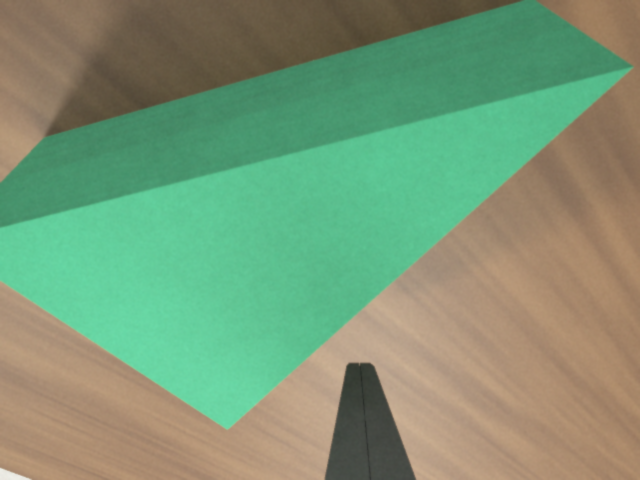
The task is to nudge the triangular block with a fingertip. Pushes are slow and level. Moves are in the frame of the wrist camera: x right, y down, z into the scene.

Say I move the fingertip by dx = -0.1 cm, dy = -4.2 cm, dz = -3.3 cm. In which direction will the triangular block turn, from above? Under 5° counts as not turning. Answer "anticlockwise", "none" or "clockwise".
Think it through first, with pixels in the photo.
The push goes from [358, 371] to [368, 166].
In the photo, it goes mostly up.
The center of mass is at [249, 221].
The push's line passes right of the center of mass.
Pushing up, right of the center of mass, turns it counterclockwise.
Answer: anticlockwise

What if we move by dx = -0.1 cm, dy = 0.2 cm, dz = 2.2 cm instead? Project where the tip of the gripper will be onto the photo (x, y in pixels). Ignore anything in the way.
[348, 355]

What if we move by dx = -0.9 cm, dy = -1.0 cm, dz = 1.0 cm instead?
[320, 319]

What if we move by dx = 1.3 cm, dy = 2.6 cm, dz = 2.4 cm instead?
[397, 441]
